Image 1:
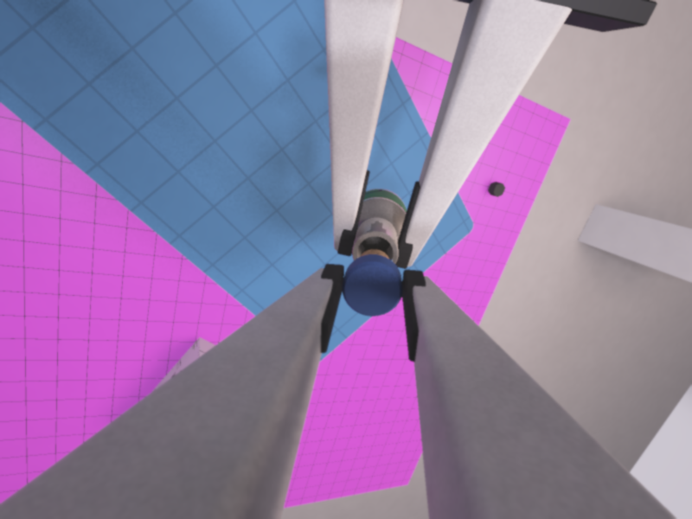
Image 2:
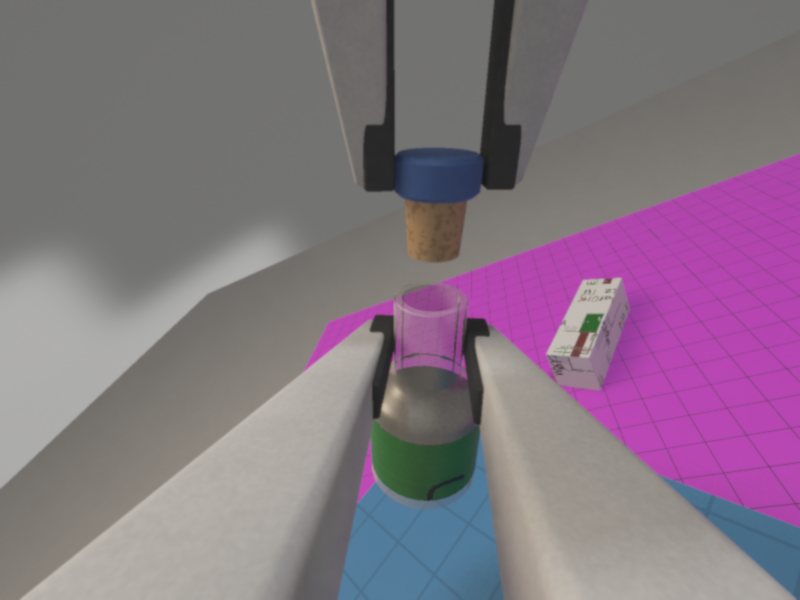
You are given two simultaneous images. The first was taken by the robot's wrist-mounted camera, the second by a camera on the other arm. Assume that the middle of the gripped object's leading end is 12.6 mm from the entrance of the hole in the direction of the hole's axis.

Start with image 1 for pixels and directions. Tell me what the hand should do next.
It's lined up and straight, so guide it straight in.
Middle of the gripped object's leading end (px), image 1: [373, 264]
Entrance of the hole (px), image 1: [375, 253]
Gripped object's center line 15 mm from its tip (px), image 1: [372, 280]
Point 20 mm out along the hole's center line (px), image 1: [373, 271]
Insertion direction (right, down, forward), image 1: [0.10, -0.35, 0.93]
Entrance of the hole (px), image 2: [431, 297]
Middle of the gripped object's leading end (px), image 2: [433, 252]
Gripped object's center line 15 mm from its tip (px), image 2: [436, 192]
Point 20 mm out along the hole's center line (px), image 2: [434, 224]
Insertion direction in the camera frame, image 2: [-0.01, 0.88, 0.47]
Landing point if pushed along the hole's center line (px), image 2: [431, 297]
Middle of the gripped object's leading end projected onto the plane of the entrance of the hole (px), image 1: [374, 253]
